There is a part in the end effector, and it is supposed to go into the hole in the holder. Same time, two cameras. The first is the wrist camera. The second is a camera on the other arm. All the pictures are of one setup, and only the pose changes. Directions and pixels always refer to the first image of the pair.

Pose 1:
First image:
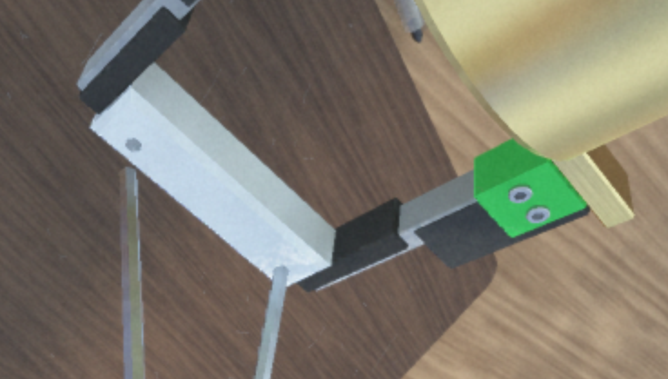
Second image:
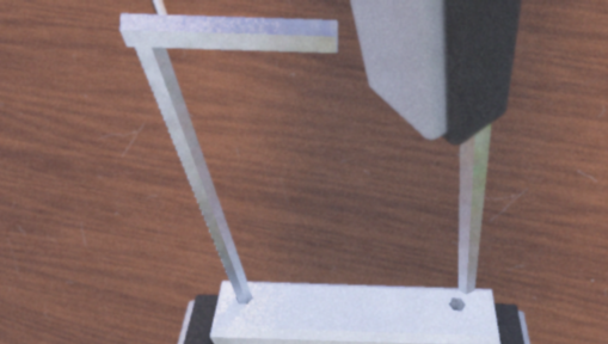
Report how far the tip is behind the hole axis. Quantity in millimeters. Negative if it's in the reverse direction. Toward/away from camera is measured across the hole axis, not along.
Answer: -1.9

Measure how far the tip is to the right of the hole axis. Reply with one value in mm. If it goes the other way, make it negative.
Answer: +1.2

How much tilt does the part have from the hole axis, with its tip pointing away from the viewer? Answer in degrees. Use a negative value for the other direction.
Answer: +5

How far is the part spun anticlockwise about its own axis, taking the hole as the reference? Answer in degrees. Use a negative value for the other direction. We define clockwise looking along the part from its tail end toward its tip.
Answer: +22

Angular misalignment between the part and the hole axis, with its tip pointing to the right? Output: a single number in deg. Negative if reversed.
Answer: -15

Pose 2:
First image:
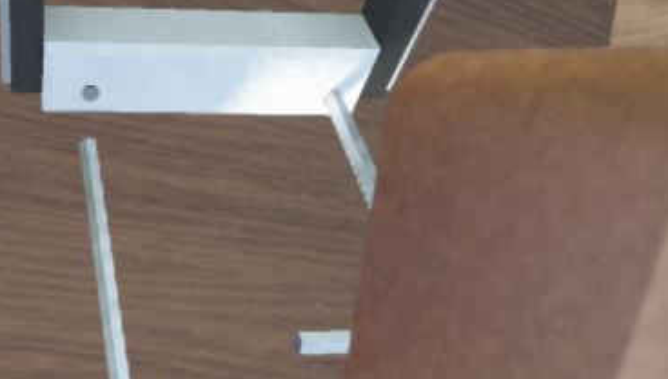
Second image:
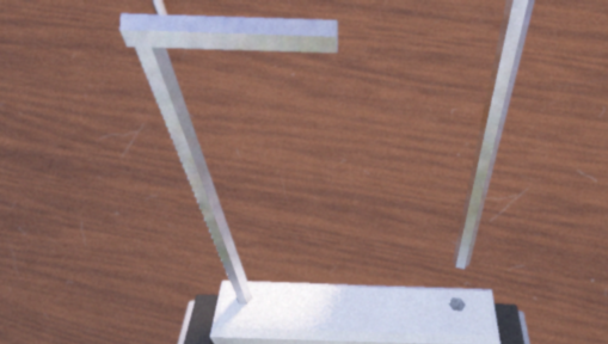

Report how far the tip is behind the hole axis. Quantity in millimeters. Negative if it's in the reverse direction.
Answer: +8.6

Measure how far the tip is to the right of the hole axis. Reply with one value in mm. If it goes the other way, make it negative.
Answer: -2.0

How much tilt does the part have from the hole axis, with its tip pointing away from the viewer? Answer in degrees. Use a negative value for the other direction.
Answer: -8

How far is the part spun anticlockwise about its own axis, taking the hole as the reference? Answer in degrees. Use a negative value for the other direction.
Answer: -14

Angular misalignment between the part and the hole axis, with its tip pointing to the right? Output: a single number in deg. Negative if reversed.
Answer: -1

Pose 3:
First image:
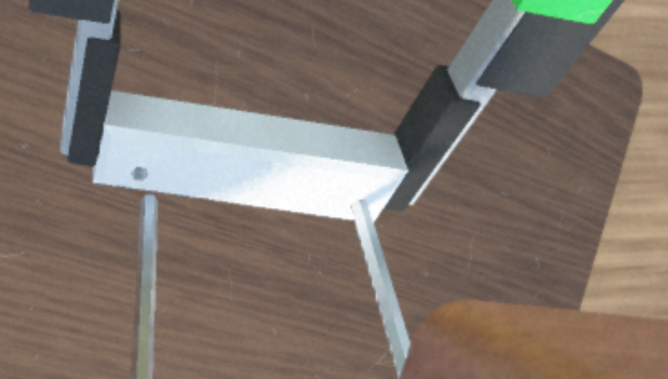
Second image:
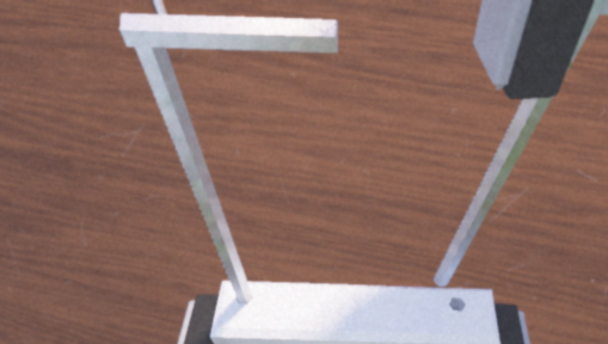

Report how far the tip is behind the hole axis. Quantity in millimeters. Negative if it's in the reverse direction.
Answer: +7.7

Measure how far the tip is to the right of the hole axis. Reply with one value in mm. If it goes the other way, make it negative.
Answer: +2.3

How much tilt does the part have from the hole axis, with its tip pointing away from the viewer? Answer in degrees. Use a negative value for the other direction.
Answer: +6

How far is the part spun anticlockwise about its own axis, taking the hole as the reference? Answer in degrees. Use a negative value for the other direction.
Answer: +7

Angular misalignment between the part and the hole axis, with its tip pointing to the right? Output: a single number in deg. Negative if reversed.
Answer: +3
